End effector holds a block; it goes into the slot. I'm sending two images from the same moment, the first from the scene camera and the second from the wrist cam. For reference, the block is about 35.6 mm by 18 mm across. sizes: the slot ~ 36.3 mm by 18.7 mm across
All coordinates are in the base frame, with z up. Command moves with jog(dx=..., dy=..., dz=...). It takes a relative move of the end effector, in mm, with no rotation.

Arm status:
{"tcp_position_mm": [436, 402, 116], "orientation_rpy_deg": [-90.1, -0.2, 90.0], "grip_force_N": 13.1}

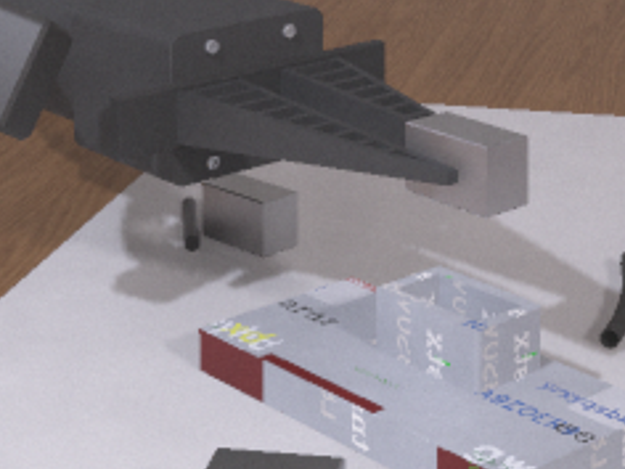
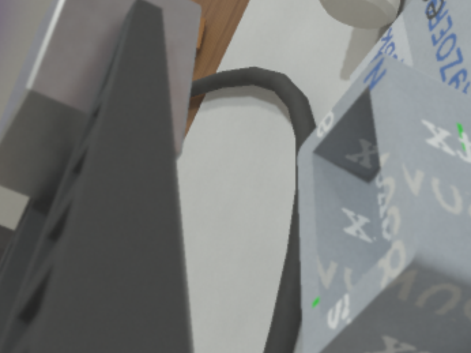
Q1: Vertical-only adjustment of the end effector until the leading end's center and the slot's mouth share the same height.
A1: jog(dx=0, dy=0, dz=-32)
